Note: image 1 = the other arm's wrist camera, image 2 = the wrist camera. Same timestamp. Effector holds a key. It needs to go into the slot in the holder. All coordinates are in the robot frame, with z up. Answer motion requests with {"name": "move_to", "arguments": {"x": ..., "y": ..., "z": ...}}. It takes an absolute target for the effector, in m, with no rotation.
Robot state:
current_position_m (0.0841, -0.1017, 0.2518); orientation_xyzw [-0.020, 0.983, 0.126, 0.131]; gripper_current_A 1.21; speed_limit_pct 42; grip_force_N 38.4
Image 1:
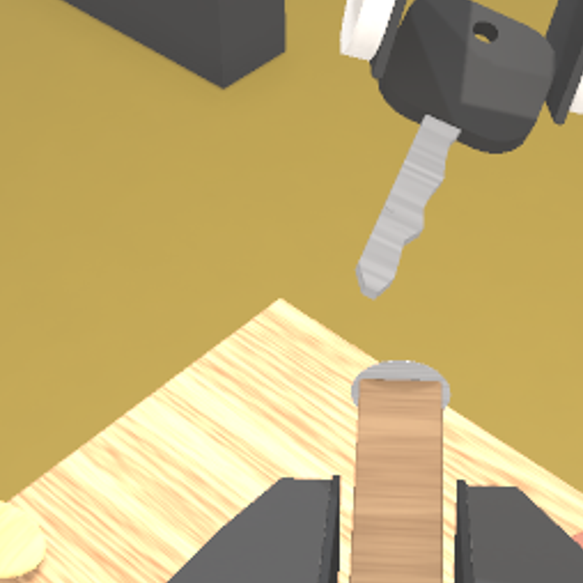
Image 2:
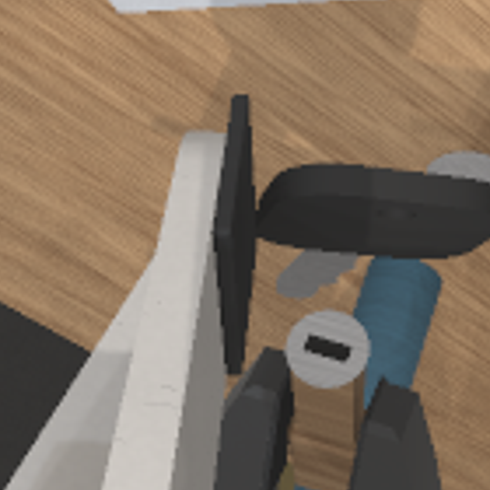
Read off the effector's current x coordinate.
0.0841 m
